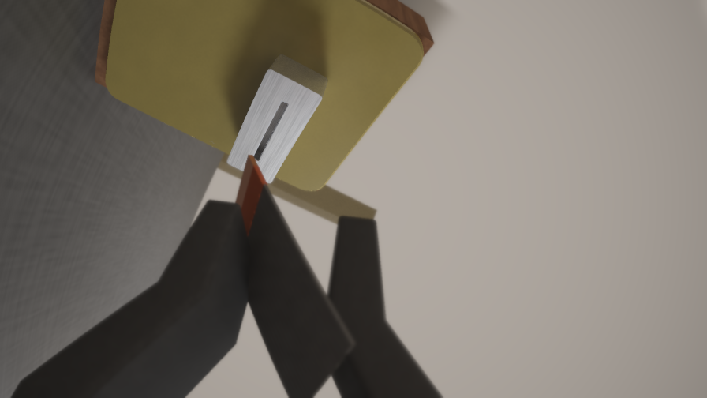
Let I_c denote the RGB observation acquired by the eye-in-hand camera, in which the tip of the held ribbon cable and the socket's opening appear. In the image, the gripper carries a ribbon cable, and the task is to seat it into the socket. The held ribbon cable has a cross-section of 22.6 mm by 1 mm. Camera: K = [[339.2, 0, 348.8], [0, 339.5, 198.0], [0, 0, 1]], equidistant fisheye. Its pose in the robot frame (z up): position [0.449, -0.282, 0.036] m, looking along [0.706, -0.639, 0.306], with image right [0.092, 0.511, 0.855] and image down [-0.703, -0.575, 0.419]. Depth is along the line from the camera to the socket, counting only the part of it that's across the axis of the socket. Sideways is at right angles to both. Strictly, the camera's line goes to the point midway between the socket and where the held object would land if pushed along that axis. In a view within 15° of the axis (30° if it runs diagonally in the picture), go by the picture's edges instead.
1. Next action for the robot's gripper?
Swing the ribbon cable's tail end 27 degrees left and 20 degrees away from the camera, pivoting on its tip. Turn it 5 degrees clockwise, as seen from its tail end. Move the ribbon cable 0.0060 m away from the camera. Then guide it straight in.

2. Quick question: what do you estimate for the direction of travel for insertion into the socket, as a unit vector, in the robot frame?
[1.00, 0.00, 0.00]

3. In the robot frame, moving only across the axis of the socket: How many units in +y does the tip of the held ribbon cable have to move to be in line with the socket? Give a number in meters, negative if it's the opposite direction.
-0.0060

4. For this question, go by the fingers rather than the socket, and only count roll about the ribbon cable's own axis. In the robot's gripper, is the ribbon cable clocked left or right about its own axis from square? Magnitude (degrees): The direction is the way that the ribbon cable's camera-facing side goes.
21 degrees right

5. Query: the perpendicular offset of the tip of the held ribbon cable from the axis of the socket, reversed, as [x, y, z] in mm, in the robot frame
[0.0, -6.0, 0.1]
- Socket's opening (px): (268, 133)
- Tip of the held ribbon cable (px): (237, 201)
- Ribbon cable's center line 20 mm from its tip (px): (266, 273)
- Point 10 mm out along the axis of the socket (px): (258, 153)
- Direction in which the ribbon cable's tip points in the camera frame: [-0.47, -0.60, 0.65]
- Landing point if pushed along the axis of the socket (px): (276, 117)
